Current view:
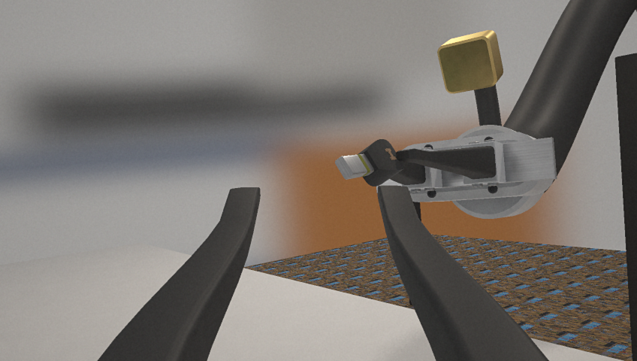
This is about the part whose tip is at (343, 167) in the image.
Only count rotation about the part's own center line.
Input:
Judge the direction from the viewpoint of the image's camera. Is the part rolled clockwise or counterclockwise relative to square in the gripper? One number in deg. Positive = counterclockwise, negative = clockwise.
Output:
+27
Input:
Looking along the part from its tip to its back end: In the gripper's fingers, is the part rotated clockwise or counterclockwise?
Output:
counterclockwise
